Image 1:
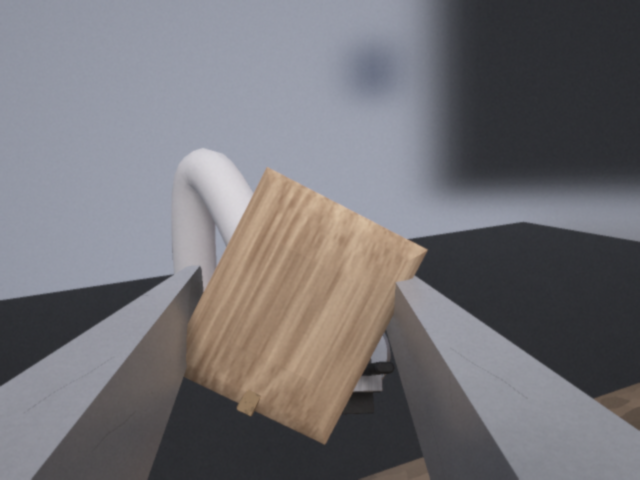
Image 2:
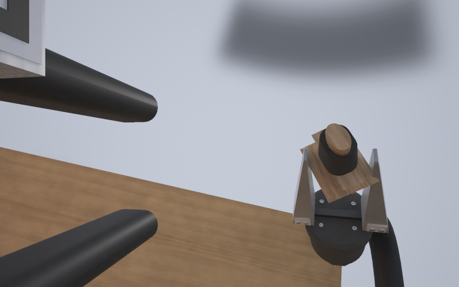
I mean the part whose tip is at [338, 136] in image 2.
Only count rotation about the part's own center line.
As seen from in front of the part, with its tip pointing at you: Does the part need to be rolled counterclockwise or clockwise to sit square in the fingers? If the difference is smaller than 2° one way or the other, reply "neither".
clockwise

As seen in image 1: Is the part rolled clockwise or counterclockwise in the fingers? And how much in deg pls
clockwise, 28.1°

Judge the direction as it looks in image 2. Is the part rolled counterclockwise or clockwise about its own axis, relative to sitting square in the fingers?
counterclockwise

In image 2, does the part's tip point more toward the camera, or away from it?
toward

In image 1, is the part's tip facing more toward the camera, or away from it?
away
